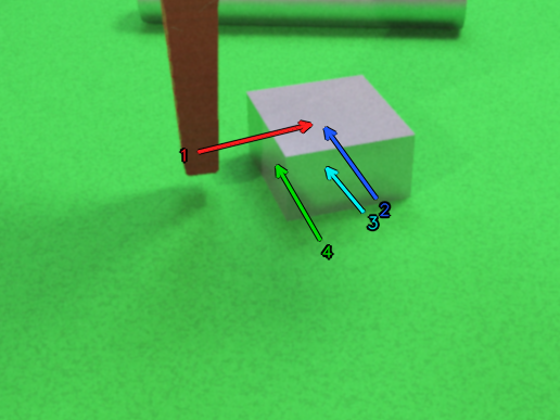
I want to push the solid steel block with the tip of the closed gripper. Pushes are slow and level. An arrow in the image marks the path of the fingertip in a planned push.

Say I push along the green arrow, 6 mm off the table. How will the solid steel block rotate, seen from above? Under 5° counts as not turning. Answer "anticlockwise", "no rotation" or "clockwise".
clockwise
